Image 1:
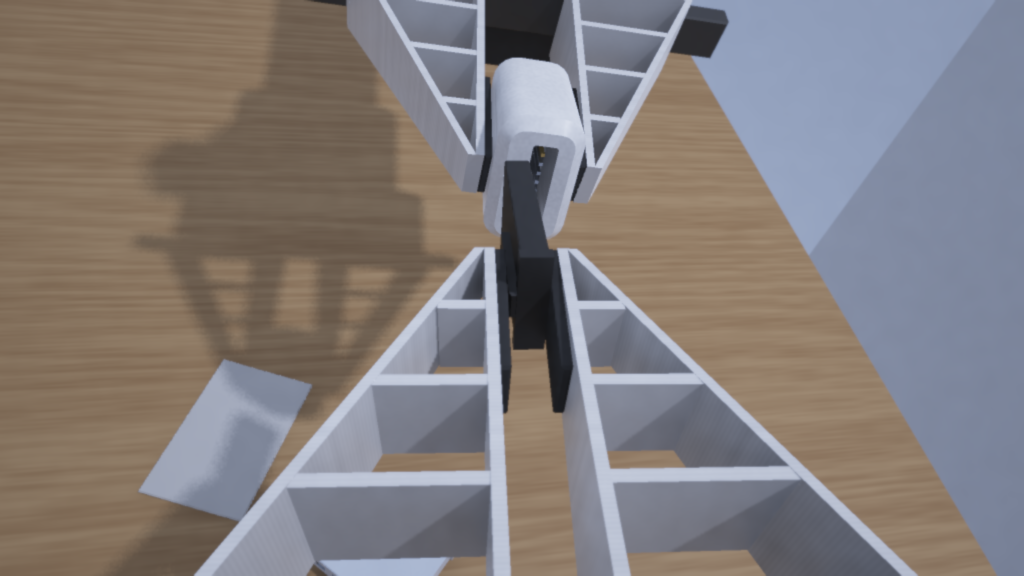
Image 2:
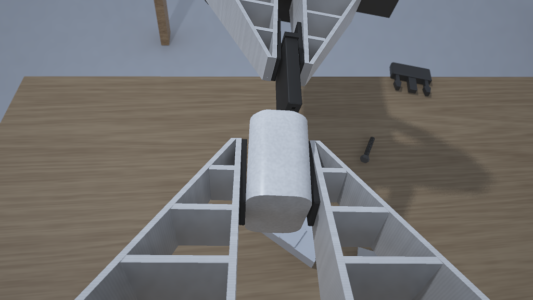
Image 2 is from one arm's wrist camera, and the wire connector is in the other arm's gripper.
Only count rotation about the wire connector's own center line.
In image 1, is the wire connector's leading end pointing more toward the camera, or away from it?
away
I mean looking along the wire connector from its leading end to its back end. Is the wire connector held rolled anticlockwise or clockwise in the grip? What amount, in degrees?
0°
